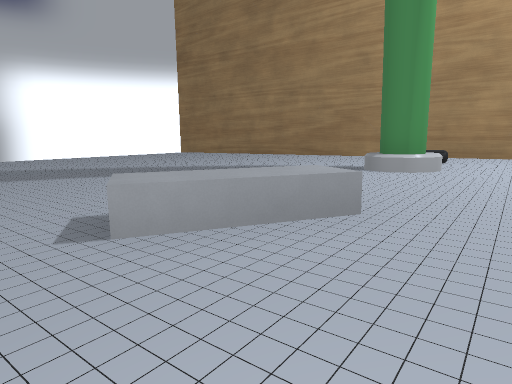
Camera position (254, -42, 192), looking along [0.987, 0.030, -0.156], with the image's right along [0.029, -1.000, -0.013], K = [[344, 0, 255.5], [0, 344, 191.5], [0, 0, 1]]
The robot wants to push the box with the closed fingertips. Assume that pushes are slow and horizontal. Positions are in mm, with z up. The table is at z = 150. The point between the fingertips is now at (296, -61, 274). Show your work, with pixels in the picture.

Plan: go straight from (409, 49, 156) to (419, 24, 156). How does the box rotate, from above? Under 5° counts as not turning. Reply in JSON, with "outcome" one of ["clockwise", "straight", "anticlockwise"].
Center of mass: (236, 193)
Path: (73, 216) to (133, 211)
The line of the push goes through the center of mass.
That leaves almost no lever to turn it.
Answer: {"outcome": "straight"}
